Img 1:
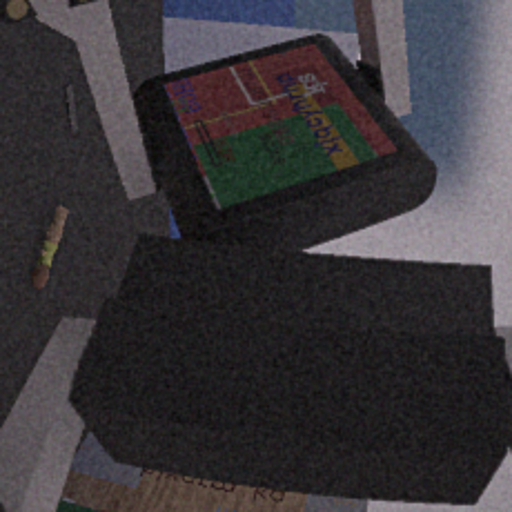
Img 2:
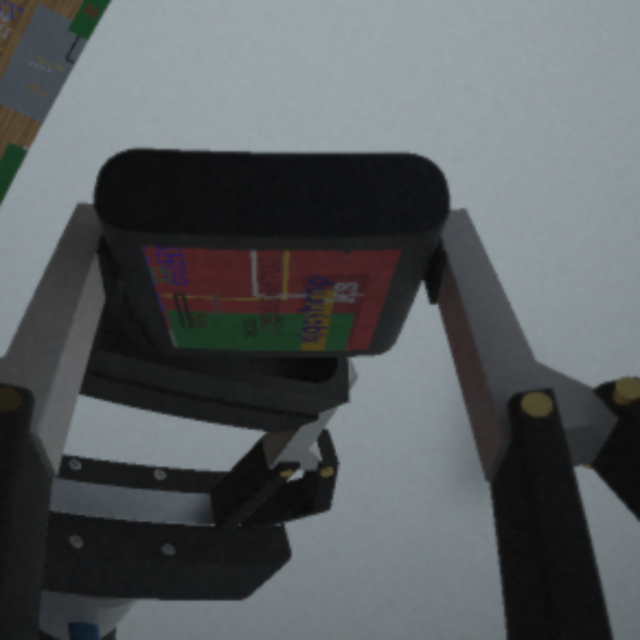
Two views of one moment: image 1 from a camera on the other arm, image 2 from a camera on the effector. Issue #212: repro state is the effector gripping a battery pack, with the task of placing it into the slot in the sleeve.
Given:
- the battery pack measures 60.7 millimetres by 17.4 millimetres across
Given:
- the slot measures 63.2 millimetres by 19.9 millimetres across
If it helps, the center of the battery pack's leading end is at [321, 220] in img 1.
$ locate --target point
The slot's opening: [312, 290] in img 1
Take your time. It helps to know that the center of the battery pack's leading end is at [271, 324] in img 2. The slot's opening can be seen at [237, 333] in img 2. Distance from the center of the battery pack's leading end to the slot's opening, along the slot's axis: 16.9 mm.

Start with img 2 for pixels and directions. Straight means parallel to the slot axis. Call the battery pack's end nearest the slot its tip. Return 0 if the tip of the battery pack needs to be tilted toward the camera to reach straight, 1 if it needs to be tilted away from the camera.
0
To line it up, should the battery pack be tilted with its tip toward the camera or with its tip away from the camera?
Tilt it 25° with its tip toward the camera.
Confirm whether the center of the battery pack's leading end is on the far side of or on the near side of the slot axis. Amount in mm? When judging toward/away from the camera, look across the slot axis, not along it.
Near side, 2 mm
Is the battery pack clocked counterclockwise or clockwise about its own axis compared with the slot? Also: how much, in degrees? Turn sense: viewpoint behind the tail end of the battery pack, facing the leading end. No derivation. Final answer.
0 degrees
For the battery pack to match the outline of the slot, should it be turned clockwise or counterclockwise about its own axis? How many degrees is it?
0 degrees
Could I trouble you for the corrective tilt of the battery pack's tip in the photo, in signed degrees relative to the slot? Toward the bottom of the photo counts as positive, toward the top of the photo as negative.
-20°
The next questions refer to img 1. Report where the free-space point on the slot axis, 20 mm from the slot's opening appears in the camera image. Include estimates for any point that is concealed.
[323, 218]
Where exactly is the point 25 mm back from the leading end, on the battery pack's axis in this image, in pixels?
[280, 151]
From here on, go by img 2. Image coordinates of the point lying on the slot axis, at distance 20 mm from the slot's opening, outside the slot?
[278, 309]
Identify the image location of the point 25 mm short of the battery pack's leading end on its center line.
[271, 279]
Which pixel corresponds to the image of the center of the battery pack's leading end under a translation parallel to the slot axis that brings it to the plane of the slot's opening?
[236, 343]
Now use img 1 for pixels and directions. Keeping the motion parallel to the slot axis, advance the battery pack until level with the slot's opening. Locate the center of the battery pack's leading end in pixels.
[311, 282]
